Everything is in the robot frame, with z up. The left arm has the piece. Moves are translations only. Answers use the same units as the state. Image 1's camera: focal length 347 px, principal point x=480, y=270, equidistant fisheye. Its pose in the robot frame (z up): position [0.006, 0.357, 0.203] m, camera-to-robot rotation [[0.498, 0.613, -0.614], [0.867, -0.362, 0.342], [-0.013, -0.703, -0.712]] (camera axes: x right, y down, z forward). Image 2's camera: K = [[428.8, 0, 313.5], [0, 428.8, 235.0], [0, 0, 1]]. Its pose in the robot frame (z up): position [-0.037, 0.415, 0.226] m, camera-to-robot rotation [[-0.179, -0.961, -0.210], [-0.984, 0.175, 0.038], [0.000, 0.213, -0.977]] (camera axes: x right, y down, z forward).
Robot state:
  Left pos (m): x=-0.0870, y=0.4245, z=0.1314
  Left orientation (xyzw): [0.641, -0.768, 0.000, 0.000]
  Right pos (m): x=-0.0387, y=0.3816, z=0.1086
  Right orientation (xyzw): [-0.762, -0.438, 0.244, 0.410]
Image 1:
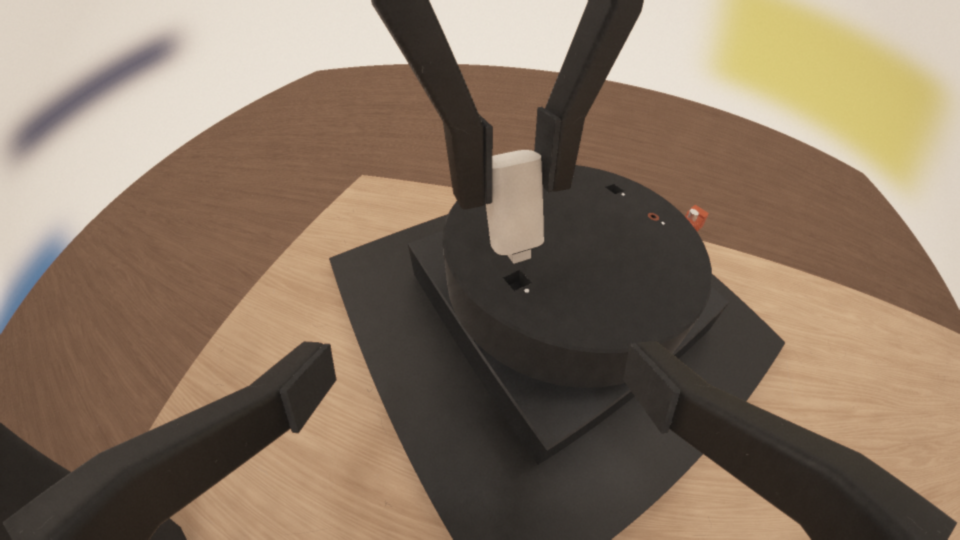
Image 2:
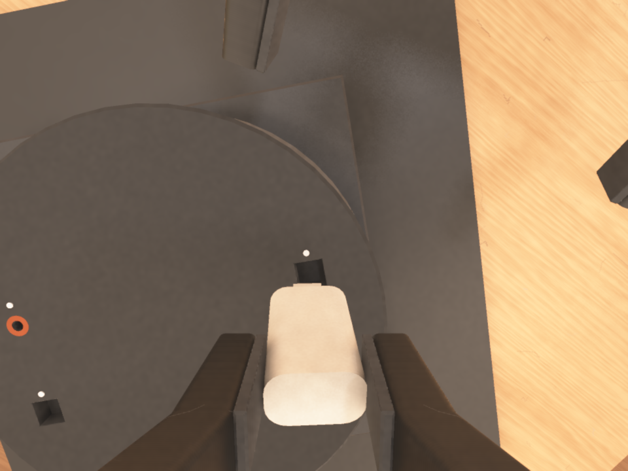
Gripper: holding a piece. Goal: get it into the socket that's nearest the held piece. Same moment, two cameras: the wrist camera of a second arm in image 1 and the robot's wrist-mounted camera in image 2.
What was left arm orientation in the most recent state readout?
[0.641, -0.768, 0.000, 0.000]
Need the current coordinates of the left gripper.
x=-0.0870, y=0.4245, z=0.1314
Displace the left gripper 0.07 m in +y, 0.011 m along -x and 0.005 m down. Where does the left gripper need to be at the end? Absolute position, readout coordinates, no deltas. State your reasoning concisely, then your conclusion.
Now at x=-0.0870, y=0.4245, z=0.1314
Move by x=-0.0110, y=0.0700, z=-0.0050
x: -0.0870 - 0.0110 = -0.0980
y: 0.4245 + 0.0700 = 0.4945
z: 0.1314 - 0.0050 = 0.1264
Answer: x=-0.0980, y=0.4945, z=0.1264
